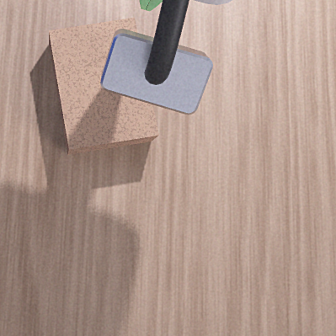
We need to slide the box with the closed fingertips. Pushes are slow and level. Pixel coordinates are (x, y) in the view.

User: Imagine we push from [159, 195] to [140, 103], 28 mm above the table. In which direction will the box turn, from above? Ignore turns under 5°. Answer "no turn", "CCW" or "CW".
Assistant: CCW
